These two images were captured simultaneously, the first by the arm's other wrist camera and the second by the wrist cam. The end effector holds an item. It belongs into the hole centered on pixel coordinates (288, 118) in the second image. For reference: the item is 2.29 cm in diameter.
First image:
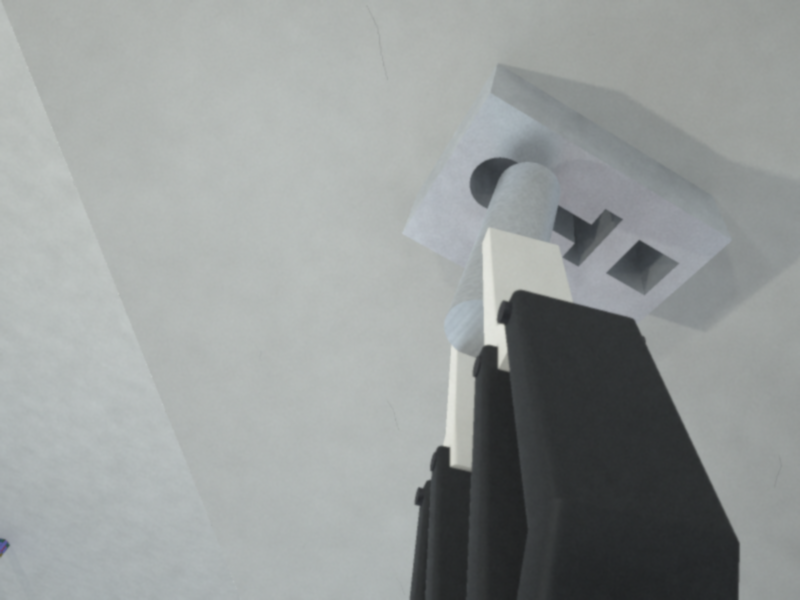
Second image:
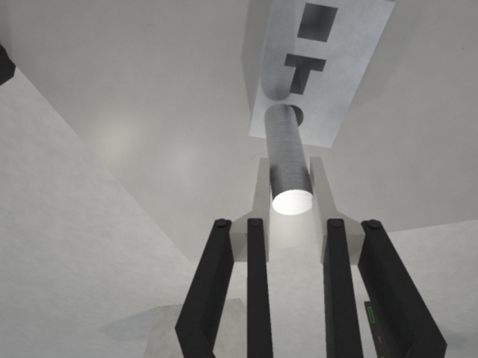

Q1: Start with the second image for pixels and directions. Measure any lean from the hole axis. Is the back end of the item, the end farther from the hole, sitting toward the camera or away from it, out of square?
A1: Away from it

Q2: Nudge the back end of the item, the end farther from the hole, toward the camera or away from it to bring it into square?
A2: Toward the camera

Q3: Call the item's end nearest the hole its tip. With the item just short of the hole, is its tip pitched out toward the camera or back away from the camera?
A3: Out toward the camera

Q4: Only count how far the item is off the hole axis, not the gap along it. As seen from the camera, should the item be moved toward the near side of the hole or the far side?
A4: far

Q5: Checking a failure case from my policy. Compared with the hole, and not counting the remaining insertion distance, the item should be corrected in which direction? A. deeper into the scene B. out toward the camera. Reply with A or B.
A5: A

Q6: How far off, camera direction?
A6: 10.0 mm too close to the camera.

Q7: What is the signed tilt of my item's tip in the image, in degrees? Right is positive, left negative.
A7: -3°

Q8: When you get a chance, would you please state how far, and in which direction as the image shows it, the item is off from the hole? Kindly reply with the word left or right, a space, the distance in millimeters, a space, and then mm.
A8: left 6.9 mm

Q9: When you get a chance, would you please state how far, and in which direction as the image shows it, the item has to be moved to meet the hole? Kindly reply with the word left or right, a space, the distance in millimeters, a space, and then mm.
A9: right 6.9 mm

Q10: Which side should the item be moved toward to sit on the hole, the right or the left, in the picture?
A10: right
